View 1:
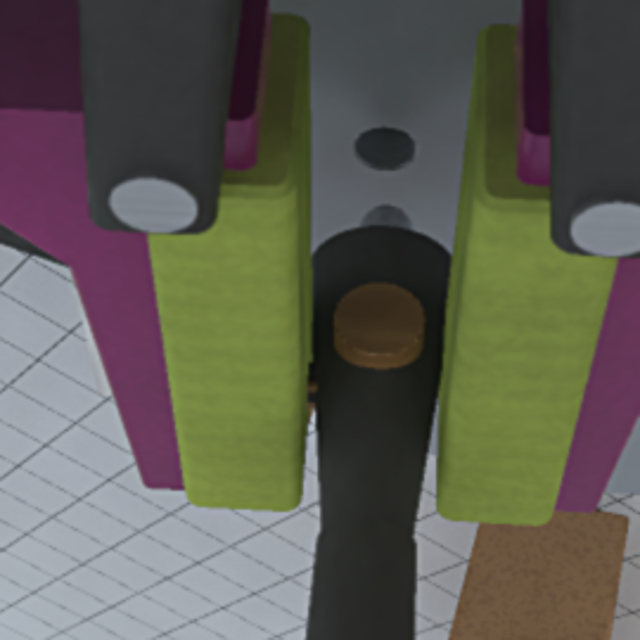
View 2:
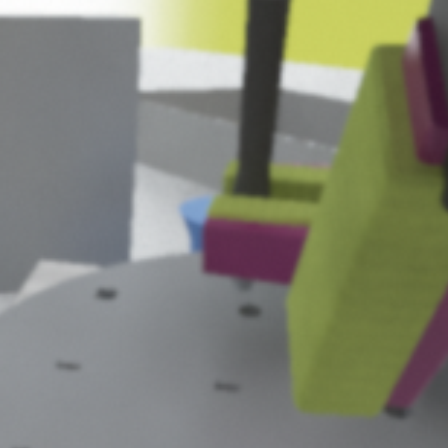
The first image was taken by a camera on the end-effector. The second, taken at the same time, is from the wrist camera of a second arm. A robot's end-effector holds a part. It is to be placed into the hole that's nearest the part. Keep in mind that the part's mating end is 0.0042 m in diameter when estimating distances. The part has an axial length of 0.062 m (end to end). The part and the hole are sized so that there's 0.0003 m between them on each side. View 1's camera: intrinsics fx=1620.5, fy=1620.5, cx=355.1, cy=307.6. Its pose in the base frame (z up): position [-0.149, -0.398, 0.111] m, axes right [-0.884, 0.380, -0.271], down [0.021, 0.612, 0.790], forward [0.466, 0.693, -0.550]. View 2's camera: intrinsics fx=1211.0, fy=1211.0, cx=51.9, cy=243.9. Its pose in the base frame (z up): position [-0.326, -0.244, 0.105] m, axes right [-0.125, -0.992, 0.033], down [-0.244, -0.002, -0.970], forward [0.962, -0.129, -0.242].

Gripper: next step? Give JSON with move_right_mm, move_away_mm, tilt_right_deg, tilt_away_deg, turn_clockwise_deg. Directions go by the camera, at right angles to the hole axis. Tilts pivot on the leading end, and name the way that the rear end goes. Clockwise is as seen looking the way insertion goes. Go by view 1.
{"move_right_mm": -0.4, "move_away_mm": -1.7, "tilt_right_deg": 1, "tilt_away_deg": 2, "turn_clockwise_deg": 0}
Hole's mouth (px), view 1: [385, 149]
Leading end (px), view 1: [386, 219]
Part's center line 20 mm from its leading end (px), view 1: [373, 440]
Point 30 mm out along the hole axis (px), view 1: [366, 491]
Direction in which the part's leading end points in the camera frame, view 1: [0.06, -0.80, 0.60]
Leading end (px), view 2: [243, 287]
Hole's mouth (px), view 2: [250, 310]
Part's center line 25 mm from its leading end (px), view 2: [253, 175]
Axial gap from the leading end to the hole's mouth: 5.5 mm
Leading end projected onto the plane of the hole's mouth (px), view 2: [242, 310]
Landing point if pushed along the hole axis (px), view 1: [389, 163]
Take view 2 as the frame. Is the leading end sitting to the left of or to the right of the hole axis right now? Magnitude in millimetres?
1.7 mm left
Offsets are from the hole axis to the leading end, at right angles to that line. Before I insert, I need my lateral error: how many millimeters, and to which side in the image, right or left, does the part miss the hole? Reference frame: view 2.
1.7 mm, left
